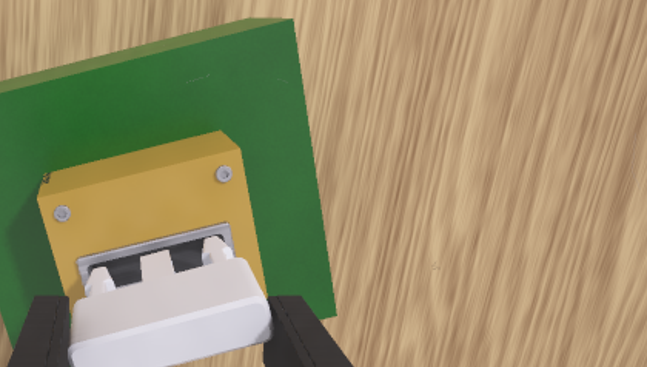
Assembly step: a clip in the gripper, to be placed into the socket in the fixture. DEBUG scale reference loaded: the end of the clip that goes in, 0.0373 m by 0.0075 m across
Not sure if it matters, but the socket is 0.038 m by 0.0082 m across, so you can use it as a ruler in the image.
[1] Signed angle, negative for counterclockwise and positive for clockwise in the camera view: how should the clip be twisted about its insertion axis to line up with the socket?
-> 2.6°

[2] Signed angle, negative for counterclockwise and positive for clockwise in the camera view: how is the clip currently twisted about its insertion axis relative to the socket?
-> -2.6°

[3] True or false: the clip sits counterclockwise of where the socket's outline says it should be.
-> True.

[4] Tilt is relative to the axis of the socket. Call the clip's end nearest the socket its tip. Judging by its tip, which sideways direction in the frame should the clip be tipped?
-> Left

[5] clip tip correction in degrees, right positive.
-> -2.0

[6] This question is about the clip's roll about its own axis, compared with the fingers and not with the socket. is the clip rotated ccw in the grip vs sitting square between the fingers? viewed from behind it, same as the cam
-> yes

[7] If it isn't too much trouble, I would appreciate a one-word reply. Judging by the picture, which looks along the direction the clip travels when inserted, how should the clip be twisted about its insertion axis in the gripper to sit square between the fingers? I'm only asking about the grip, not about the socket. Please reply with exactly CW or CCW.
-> CW

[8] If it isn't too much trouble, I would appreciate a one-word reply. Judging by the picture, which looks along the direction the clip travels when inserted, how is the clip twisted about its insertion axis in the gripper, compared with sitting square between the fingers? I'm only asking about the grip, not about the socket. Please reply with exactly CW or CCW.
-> CCW

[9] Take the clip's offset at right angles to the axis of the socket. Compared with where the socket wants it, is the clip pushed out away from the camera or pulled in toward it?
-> Pulled in

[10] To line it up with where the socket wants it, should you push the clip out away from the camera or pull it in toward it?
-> Push out
